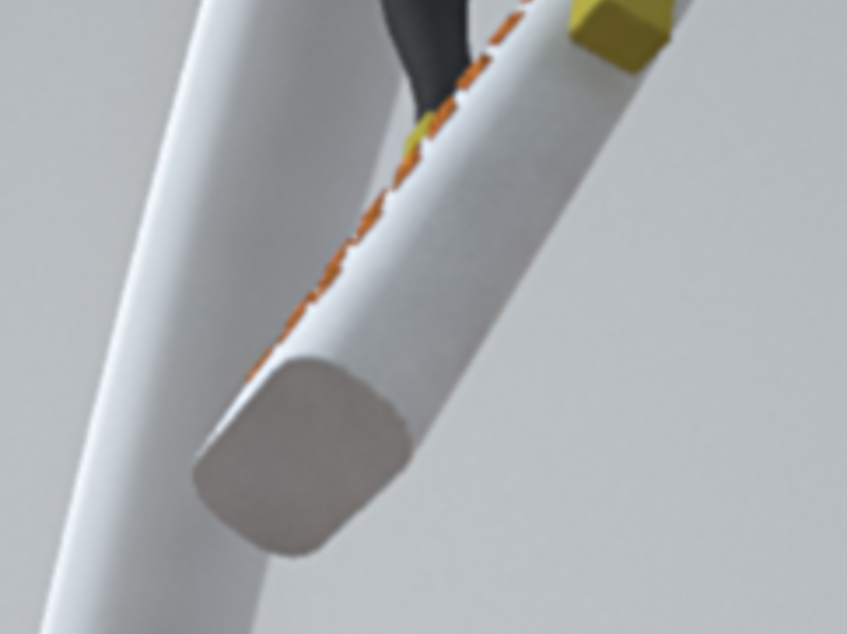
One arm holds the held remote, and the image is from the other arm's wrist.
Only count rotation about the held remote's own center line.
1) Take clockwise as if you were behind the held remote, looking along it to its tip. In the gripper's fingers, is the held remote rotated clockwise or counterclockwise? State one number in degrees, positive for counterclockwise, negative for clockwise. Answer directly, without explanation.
-2
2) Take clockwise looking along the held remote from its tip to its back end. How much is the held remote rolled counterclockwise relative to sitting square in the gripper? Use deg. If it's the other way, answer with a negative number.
2
